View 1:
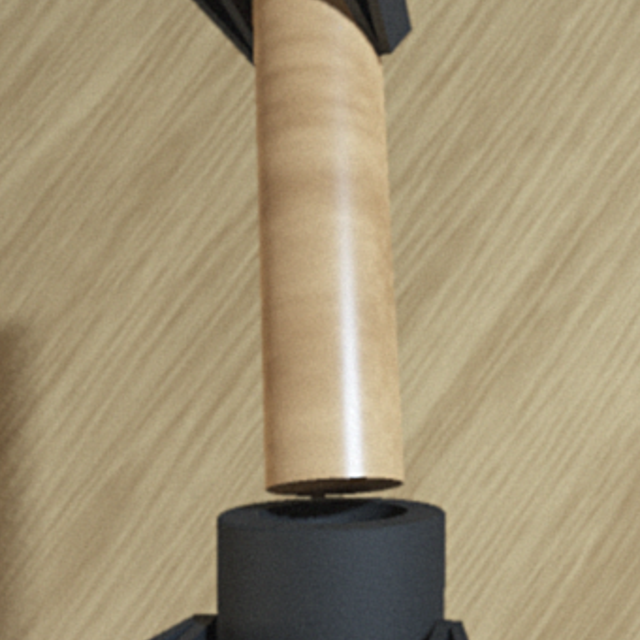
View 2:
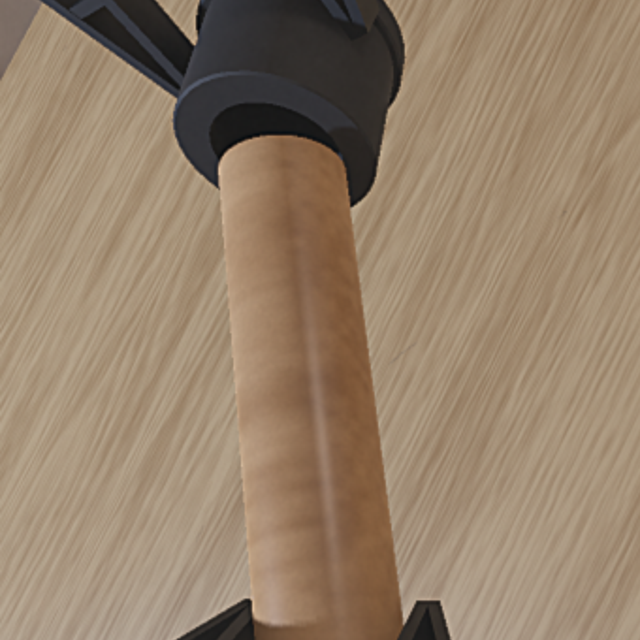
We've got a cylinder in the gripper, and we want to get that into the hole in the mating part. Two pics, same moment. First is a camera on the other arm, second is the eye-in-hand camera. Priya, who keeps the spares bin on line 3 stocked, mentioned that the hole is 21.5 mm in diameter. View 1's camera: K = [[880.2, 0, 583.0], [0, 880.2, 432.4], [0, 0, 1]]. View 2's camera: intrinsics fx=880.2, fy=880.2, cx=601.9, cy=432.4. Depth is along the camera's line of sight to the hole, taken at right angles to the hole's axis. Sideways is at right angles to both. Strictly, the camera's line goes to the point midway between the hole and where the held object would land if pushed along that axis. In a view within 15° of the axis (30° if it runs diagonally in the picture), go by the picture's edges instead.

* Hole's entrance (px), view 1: [335, 511]
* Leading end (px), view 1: [336, 487]
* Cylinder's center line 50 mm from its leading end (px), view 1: [324, 180]
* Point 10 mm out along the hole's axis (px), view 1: [335, 444]
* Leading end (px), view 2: [283, 174]
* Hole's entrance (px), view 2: [277, 152]
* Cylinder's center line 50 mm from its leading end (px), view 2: [312, 453]
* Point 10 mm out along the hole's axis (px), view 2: [266, 198]
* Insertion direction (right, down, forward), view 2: [0.01, -0.89, 0.47]
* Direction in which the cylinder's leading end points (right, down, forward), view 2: [-0.20, -0.93, 0.30]
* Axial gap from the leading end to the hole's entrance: 3.4 mm
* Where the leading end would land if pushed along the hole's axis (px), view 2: [287, 159]
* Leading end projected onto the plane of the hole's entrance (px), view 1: [336, 509]
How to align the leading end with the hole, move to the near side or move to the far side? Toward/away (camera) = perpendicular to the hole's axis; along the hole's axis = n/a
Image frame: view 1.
Near side
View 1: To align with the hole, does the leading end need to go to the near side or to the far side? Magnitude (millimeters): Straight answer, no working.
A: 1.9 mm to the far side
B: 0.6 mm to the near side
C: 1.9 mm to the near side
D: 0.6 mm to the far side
C
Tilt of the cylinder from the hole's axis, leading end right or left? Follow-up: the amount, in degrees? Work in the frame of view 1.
Right, 2°
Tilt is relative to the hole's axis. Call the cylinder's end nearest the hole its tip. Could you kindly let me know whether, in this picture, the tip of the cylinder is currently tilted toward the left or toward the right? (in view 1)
The tip is tilted toward the right.
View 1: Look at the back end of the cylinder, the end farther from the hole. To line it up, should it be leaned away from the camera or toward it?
Toward it
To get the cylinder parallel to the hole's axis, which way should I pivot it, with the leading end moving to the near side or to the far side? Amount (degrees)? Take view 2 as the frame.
Far side, 3°
